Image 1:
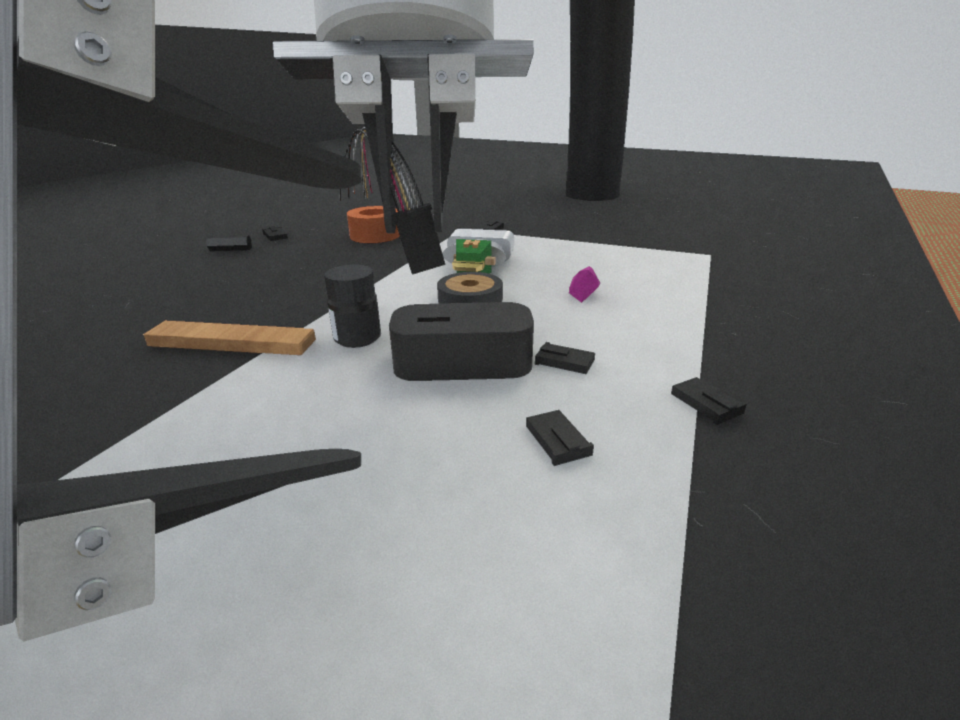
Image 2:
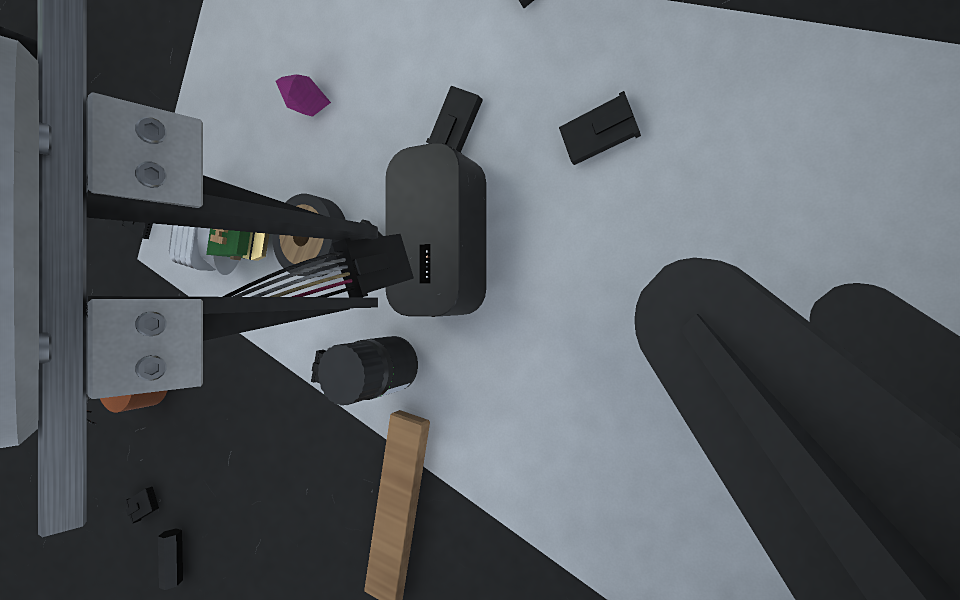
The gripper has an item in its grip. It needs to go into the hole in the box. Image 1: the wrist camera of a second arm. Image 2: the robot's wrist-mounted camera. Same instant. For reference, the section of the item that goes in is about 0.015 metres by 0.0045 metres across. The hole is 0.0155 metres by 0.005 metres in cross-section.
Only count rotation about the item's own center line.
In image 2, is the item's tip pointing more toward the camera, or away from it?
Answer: Away
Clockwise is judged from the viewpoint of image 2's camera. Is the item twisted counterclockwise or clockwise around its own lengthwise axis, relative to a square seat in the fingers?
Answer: Counterclockwise
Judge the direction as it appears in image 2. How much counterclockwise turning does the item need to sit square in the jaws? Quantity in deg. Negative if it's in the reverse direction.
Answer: -12
